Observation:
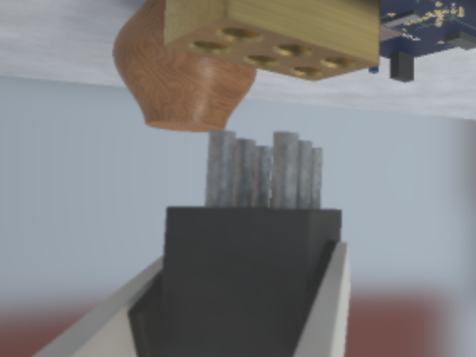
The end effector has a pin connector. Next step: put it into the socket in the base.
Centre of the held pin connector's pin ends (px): (272, 140)
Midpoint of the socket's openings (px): (277, 55)
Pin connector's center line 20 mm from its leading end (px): (268, 235)
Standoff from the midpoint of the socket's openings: 18.6 mm
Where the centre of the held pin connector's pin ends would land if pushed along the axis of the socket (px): (275, 55)
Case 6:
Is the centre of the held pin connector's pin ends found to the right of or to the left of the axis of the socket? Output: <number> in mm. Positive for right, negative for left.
-0.5
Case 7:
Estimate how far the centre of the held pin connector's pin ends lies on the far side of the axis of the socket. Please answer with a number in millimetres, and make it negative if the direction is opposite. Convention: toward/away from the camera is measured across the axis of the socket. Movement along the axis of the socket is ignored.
-0.3
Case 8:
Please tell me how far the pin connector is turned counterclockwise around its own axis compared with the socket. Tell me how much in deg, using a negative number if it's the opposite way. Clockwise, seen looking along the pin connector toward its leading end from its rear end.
-42
